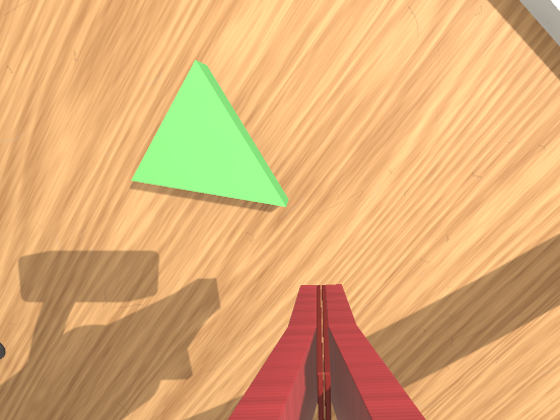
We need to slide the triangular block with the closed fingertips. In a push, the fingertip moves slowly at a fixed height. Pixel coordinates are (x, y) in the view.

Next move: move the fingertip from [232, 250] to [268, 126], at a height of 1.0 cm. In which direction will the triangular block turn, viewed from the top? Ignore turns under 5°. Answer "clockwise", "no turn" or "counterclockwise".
counterclockwise
